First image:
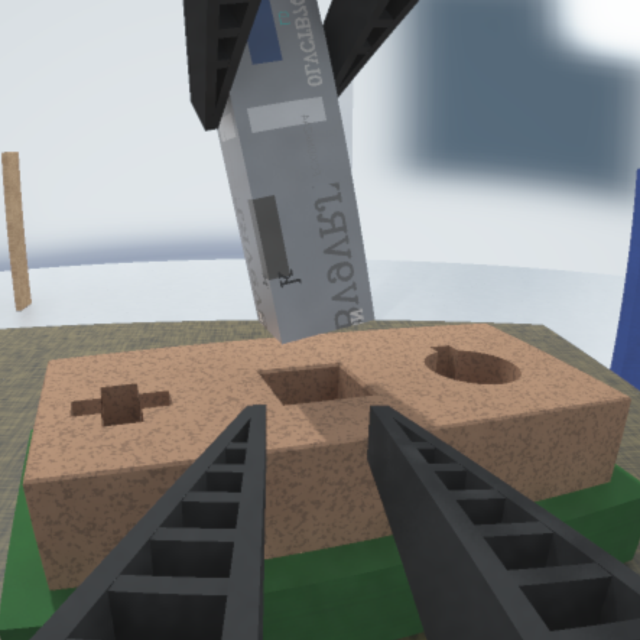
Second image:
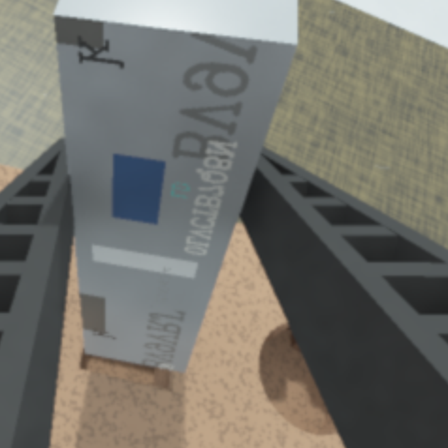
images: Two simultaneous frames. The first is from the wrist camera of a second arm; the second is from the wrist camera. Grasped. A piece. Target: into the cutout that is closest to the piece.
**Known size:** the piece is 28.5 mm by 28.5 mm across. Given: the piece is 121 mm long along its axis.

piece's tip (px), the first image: (313, 320)
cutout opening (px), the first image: (314, 382)
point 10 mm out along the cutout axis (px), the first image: (315, 352)
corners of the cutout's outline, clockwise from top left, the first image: (259, 371), (339, 363), (374, 393), (284, 404)
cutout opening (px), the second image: (131, 332)
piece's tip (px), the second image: (142, 314)
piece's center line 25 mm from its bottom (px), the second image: (146, 277)
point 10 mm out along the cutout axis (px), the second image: (138, 323)
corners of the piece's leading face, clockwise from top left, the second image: (103, 263), (195, 279), (185, 372), (84, 353)
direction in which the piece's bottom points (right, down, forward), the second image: [0.01, 0.62, 0.79]
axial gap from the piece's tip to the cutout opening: 21 mm
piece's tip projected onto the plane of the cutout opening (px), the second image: (127, 335)
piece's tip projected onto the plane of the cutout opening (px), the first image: (312, 383)
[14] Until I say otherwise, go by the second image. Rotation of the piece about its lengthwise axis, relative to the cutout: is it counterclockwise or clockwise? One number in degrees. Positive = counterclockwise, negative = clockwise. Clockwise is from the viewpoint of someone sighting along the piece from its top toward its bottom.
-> -1
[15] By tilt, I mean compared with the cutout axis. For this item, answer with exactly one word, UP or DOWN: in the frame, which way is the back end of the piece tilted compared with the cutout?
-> UP
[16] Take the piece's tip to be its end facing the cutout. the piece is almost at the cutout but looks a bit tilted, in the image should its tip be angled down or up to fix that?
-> its tip should be angled up.
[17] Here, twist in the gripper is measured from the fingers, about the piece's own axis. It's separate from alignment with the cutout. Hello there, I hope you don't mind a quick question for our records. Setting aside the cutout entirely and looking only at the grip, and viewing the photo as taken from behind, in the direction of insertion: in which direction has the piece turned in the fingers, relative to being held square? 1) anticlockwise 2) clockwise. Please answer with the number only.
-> 2
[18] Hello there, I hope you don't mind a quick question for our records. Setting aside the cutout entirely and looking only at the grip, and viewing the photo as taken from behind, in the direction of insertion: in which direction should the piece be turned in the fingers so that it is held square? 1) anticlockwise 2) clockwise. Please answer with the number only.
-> 1
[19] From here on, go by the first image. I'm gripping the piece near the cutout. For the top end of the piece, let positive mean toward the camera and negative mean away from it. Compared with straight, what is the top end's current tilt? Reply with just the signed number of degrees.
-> 2
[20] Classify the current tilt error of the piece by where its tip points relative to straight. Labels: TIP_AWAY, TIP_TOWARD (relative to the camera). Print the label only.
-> TIP_AWAY
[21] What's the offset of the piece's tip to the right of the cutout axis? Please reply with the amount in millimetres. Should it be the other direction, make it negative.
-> -1
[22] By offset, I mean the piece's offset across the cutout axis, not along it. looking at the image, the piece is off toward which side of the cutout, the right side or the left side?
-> the left side
